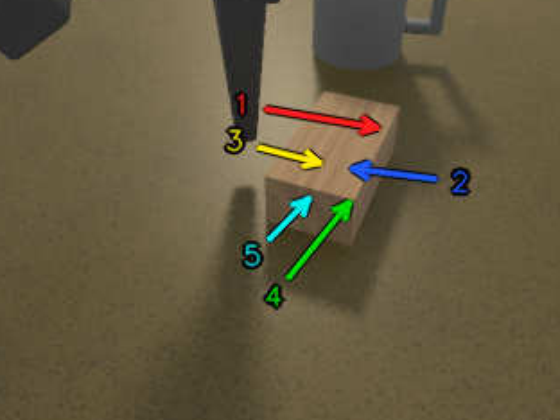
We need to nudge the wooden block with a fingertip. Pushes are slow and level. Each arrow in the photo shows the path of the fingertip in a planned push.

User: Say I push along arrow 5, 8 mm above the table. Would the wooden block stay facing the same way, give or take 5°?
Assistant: Yes.
